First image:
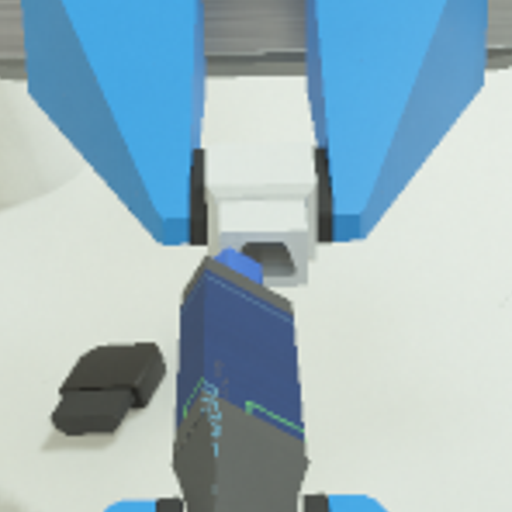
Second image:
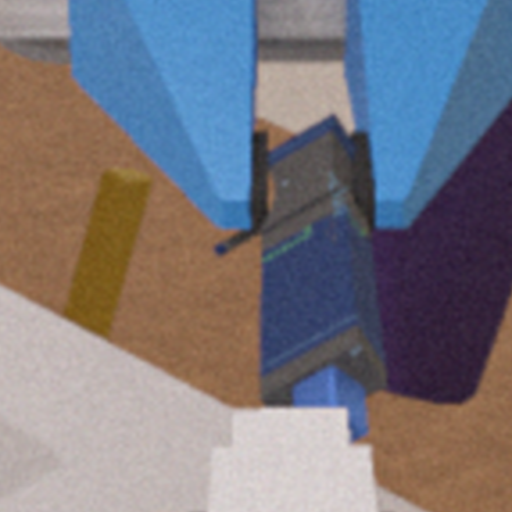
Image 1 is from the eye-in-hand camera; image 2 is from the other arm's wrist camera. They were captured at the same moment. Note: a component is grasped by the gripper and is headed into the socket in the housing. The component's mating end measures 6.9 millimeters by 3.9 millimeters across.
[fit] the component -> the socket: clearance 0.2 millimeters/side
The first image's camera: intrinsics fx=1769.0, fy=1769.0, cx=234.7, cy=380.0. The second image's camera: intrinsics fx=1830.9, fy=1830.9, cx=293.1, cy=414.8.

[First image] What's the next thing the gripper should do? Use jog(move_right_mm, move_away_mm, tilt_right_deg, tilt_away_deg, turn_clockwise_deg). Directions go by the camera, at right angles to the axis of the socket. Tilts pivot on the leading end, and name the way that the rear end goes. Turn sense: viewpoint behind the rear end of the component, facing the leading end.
jog(3.1, -0.1, 0, 3, -32)

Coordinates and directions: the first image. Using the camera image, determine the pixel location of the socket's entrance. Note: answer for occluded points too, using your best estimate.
x=264, y=259

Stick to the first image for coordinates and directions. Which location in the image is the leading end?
x=236, y=269

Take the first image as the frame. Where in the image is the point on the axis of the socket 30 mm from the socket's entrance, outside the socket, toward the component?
x=272, y=390

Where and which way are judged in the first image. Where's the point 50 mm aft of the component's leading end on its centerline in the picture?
x=241, y=491

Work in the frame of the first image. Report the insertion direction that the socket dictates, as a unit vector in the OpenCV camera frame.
[-0.01, -0.48, 0.88]

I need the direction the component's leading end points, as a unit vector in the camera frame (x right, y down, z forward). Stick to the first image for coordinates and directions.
[-0.01, -0.43, 0.90]

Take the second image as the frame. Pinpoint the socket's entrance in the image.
x=289, y=443

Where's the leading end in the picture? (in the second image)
x=325, y=435

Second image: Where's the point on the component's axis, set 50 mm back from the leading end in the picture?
x=314, y=212

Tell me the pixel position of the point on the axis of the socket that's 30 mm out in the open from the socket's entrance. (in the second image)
x=286, y=308

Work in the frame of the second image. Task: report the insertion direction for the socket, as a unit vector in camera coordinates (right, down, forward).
[0.01, 0.44, -0.90]

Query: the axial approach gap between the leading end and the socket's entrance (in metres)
0.002 m

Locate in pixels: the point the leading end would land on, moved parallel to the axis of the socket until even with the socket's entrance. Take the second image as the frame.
x=326, y=445

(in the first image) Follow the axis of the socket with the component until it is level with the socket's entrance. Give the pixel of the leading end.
x=236, y=262
